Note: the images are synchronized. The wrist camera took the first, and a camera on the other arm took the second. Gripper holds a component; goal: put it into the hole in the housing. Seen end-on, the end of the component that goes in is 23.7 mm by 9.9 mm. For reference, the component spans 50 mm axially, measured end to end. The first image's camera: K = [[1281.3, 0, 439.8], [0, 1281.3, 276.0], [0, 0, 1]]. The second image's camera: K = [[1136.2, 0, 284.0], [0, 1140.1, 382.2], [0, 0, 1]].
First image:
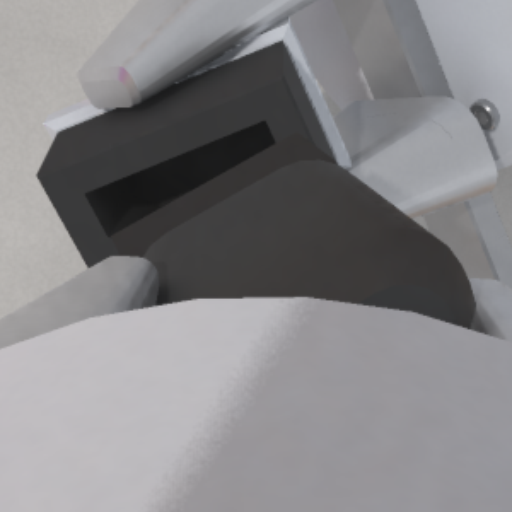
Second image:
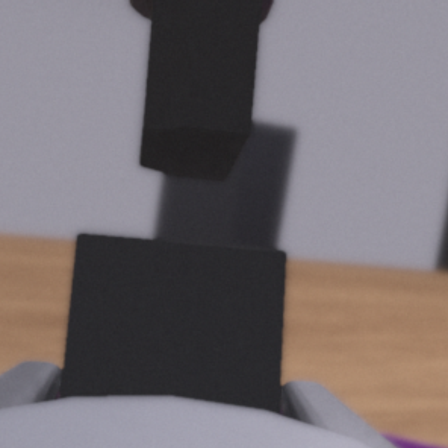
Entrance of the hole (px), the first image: (192,193)
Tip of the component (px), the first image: (225,219)
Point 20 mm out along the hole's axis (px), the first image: (182,257)
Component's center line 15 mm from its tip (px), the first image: (255,256)
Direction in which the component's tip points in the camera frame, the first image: [-0.35, -0.29, 0.89]
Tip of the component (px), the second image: (189,156)
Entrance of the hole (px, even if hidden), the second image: (178,301)
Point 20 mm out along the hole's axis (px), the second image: (191,125)
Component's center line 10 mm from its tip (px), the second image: (197,59)
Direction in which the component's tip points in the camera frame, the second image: [-0.08, 1.00, -0.02]
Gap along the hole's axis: 14 mm
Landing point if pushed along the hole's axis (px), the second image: (179,284)
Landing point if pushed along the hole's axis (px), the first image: (229,178)
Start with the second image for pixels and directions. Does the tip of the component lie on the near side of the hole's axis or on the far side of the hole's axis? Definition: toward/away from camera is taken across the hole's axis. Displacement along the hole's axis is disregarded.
Near side
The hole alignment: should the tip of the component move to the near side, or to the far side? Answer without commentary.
Far side
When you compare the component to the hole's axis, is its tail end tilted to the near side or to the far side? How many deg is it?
15° to the near side
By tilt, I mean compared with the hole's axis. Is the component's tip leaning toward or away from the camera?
It's leaning away from the camera.
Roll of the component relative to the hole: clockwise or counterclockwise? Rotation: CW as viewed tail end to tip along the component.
Counterclockwise
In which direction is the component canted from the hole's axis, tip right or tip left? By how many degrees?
0°
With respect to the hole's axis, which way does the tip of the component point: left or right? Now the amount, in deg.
0°
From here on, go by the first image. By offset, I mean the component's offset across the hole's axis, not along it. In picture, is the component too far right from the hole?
Yes
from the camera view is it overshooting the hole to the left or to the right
to the right
